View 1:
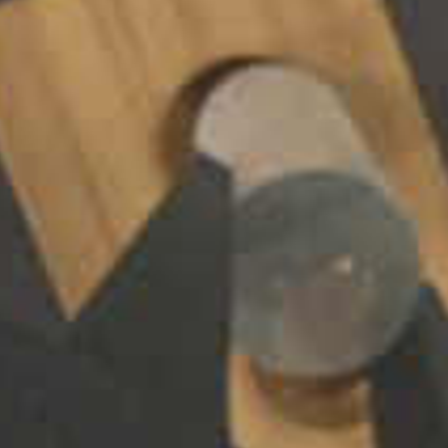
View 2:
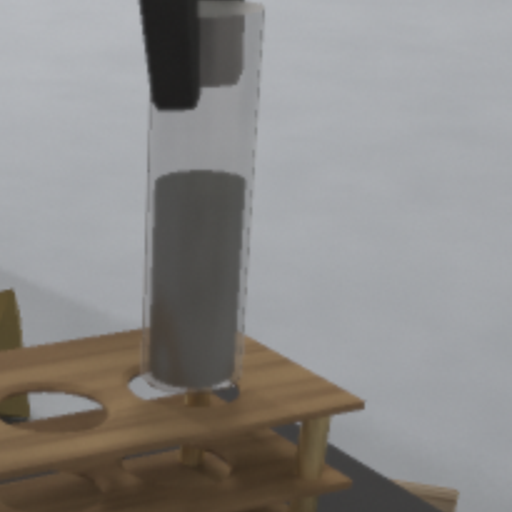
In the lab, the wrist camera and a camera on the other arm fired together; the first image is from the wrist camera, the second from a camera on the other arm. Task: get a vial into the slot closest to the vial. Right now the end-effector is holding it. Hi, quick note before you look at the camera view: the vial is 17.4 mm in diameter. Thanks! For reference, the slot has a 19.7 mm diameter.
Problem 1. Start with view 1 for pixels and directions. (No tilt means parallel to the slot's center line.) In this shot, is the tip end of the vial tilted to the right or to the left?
It's tilted to the right.

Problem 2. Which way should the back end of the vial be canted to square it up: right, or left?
It should be canted right.

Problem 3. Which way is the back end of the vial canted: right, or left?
It's canted left.

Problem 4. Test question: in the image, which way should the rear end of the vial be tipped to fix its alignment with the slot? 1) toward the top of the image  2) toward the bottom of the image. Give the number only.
1

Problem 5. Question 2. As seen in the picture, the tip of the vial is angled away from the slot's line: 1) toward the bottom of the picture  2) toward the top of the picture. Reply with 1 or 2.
2

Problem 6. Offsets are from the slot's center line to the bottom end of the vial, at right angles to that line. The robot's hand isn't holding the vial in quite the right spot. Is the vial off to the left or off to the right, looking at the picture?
It's off to the right.

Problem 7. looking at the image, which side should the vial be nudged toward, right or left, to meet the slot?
left
